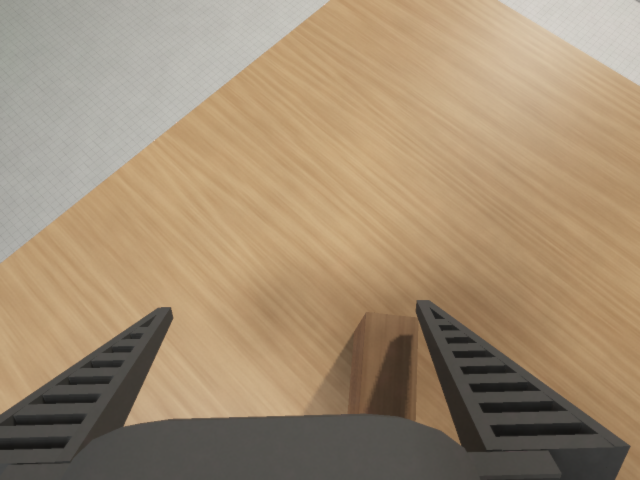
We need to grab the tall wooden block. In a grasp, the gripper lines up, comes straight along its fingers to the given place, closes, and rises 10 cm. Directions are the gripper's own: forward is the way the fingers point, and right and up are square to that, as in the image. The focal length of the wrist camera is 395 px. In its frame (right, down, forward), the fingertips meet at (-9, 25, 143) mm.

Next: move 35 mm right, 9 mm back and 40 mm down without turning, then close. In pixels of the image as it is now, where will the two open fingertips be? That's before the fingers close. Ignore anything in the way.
(275, 409) and (505, 403)

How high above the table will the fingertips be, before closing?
47 mm

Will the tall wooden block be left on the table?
No

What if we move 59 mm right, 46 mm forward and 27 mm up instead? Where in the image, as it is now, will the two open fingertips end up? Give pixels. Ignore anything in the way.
(331, 195) and (532, 190)

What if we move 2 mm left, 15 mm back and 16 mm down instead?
(161, 376) and (416, 369)

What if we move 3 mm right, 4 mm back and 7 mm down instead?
(178, 335) and (424, 328)

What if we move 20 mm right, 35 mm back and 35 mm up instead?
(182, 279) and (544, 270)

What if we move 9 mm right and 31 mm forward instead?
(216, 269) and (419, 263)

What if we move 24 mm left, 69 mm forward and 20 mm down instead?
(176, 269) and (339, 264)

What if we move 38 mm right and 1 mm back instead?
(276, 311) and (522, 305)

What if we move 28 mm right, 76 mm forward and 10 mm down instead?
(273, 243) and (434, 238)
